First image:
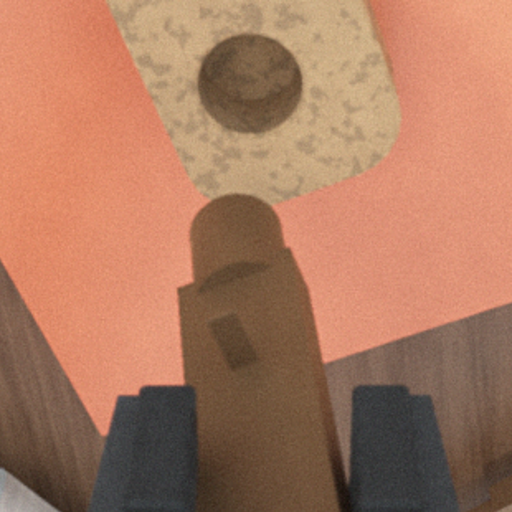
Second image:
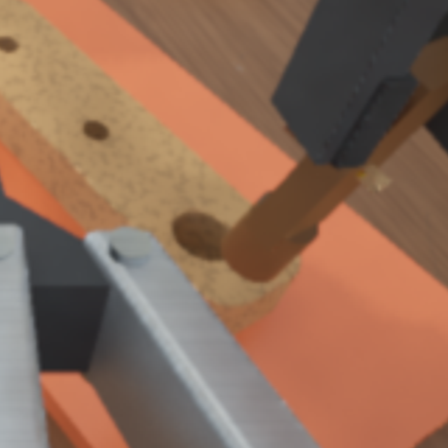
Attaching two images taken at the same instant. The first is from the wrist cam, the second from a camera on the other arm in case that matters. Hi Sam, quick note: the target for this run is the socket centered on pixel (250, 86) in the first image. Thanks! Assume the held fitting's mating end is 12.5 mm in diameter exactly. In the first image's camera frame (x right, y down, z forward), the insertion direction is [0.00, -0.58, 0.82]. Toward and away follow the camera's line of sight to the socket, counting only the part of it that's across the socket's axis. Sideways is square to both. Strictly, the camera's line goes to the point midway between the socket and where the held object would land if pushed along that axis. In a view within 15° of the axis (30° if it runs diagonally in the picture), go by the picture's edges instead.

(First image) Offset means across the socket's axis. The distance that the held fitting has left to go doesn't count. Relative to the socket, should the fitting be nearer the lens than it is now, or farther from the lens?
Nearer
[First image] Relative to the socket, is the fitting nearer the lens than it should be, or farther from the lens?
Farther
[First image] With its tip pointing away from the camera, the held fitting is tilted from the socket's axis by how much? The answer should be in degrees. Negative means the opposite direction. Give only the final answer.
-6
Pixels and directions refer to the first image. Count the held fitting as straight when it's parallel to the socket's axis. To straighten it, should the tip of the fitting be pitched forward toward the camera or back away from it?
The tip should be pitched back away from the camera.
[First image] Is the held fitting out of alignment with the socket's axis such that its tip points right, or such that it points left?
Left
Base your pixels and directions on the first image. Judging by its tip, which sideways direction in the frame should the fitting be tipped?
Right
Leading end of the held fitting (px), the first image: (235, 231)
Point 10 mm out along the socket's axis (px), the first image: (248, 116)
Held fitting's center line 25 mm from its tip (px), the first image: (251, 346)
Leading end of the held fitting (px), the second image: (248, 257)
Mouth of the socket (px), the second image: (204, 234)
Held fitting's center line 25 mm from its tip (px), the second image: (313, 191)
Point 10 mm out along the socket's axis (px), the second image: (219, 207)
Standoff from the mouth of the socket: 13 mm
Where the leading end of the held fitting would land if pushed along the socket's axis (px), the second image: (227, 291)
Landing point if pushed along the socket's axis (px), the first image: (237, 189)
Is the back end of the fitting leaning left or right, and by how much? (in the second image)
Right, 8°
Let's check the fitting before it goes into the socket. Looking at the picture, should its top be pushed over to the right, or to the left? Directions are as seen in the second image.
Left
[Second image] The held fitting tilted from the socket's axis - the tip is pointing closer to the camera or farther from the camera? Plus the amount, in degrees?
0°
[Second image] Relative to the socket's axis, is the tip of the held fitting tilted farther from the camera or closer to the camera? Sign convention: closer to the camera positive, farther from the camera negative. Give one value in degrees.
0
